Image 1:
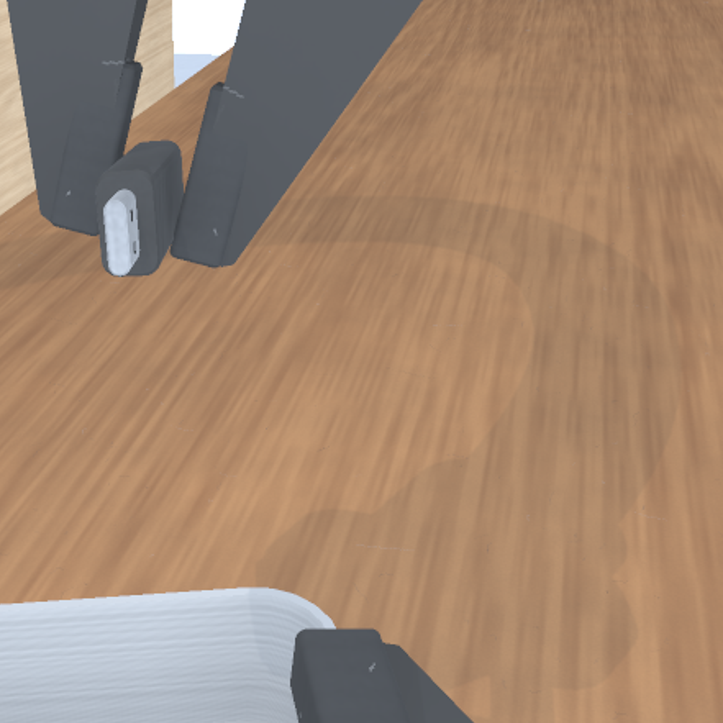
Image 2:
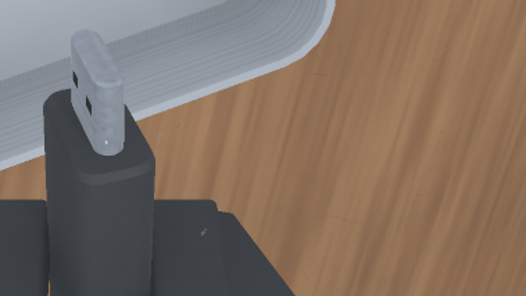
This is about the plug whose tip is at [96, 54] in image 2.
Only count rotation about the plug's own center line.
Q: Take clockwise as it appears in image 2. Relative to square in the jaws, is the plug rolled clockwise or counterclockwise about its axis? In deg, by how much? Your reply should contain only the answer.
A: Counterclockwise, 18 degrees
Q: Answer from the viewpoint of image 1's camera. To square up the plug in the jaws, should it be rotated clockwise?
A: Yes
